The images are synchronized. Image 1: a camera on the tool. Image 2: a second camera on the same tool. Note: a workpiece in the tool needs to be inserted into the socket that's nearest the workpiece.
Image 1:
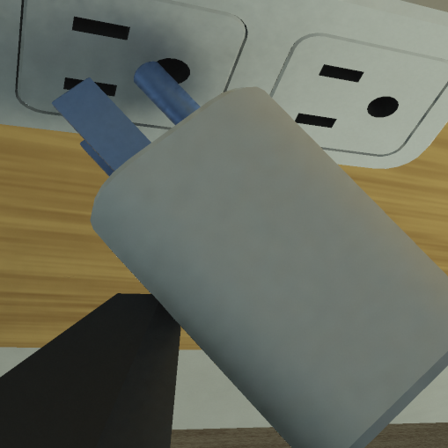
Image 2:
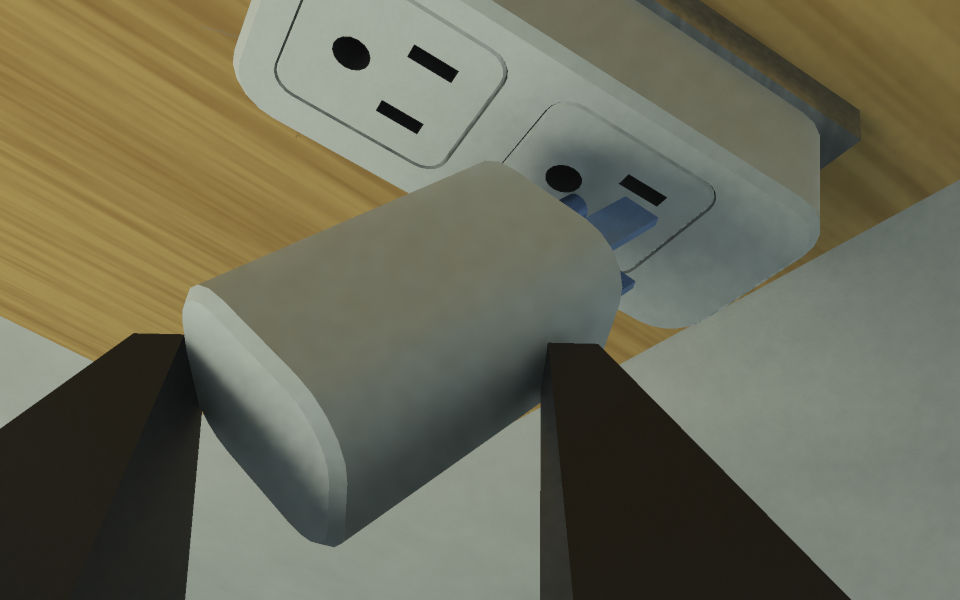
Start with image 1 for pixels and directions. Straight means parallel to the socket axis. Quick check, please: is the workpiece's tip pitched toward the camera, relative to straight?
Yes

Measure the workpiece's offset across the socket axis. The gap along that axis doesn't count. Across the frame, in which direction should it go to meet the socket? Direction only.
right

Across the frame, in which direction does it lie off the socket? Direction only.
left

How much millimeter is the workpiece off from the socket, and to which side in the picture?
2.8 mm to the left

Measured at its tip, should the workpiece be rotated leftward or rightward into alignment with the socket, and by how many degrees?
Rightward, 35°

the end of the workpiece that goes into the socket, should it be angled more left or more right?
right

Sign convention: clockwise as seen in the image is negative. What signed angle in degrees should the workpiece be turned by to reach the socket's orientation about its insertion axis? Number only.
-26

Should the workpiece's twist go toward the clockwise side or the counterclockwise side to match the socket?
clockwise

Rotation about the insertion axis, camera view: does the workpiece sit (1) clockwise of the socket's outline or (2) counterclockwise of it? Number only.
2
